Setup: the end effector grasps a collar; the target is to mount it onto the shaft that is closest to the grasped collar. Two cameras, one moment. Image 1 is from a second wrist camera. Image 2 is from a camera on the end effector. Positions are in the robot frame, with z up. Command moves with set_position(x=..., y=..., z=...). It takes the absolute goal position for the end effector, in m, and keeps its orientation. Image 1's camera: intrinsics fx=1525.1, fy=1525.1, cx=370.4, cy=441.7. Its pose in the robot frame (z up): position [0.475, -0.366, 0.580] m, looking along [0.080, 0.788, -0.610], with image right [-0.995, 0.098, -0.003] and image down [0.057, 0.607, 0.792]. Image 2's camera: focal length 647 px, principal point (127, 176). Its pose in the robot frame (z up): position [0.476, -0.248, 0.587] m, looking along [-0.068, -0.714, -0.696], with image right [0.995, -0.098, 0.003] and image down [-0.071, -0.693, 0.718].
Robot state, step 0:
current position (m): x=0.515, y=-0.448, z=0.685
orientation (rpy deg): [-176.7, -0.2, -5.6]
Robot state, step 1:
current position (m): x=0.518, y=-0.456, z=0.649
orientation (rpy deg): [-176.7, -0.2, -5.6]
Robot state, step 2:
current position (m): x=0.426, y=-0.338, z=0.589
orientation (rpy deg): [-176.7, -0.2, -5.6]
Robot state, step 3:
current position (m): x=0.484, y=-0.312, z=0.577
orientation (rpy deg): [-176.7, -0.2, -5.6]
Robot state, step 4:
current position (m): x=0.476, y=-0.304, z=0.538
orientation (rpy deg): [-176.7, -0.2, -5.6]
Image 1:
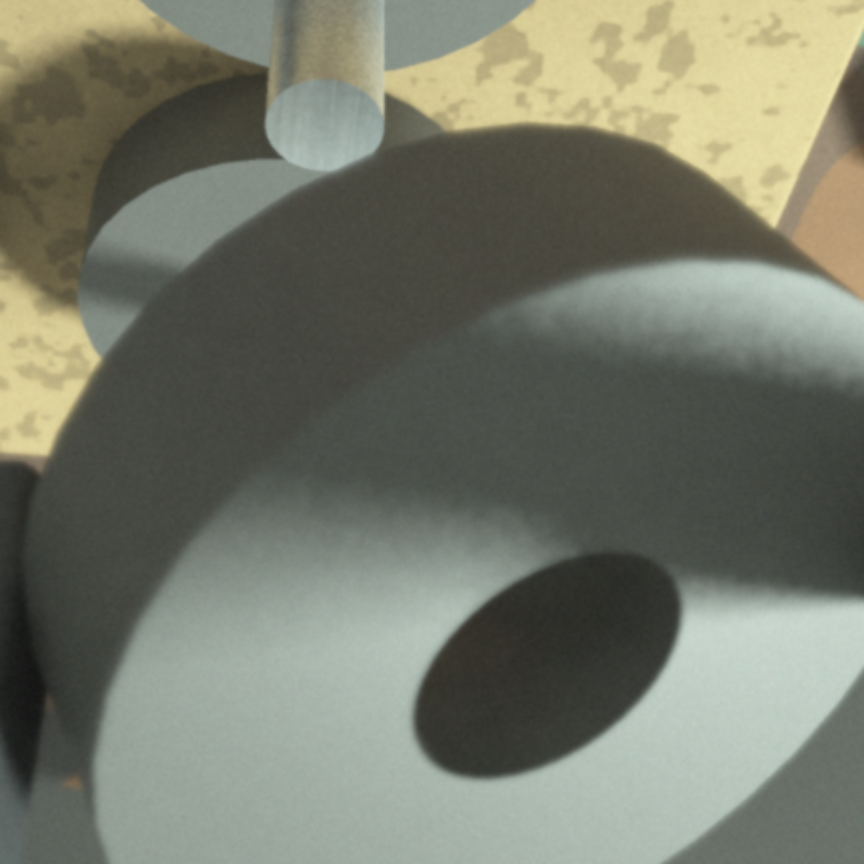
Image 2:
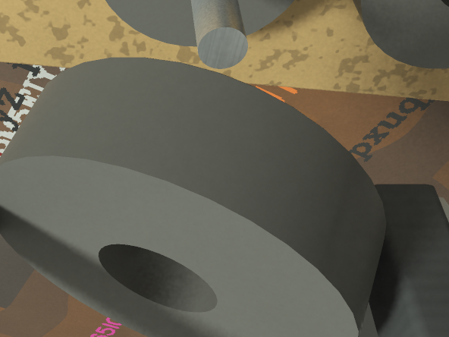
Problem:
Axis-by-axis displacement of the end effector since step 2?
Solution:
x=0.050, y=0.034, z=-0.051
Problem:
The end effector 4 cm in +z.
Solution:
set_position(x=0.476, y=-0.304, z=0.578)
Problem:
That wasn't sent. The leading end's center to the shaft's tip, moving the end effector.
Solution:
set_position(x=0.482, y=-0.305, z=0.510)
